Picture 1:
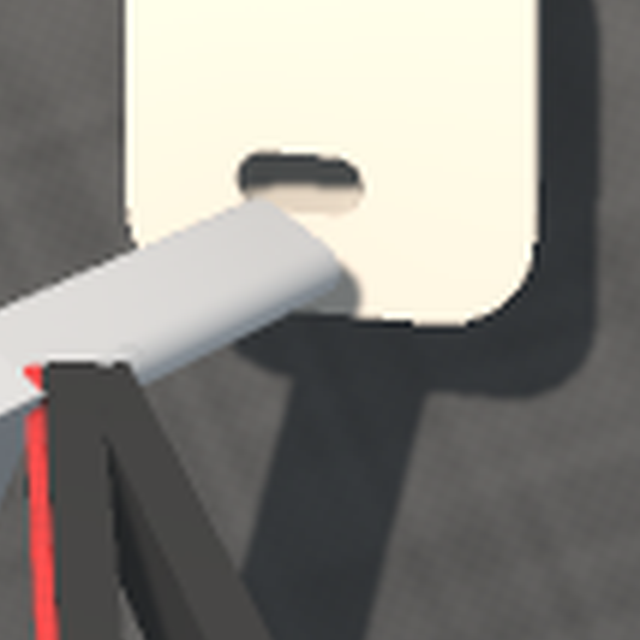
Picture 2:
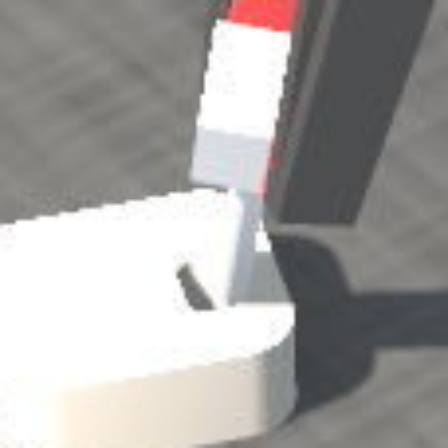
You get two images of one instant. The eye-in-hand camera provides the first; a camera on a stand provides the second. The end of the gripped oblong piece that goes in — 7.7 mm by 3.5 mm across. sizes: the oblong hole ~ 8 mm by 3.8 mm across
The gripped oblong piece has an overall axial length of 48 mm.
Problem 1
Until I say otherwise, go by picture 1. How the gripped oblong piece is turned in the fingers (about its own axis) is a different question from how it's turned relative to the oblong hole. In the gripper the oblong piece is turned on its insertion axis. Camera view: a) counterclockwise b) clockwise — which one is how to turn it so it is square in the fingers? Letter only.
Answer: a
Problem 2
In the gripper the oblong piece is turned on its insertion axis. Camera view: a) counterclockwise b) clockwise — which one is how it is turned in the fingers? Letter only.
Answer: b
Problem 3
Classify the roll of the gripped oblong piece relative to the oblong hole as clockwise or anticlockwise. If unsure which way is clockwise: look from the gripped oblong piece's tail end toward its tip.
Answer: Clockwise
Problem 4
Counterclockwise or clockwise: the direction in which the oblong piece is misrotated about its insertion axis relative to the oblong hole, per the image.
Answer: clockwise
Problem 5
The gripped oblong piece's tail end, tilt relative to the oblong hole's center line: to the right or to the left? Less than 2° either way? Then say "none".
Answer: Left
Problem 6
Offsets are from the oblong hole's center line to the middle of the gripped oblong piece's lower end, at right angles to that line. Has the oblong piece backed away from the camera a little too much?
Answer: Yes
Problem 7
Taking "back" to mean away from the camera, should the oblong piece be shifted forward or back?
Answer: forward
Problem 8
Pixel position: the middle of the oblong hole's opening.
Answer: (299, 183)
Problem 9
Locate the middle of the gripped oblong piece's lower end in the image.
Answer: (288, 245)
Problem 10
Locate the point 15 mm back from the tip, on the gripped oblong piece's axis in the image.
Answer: (148, 311)
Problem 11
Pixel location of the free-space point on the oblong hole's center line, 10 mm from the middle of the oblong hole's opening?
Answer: (280, 239)
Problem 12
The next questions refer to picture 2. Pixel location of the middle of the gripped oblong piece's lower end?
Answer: (233, 271)
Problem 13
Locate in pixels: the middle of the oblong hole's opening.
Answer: (200, 286)
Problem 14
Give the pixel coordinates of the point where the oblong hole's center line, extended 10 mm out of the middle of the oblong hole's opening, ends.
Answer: (197, 213)
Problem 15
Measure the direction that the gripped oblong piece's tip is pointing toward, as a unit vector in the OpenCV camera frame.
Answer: [-0.13, 0.28, 0.95]
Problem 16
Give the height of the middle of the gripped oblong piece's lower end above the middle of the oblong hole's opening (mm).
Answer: 2
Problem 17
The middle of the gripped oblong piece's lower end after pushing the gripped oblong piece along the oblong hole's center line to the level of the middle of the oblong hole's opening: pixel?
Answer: (234, 284)
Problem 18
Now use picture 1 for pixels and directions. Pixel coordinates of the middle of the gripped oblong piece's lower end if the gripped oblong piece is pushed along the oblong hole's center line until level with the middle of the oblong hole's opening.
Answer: (292, 235)
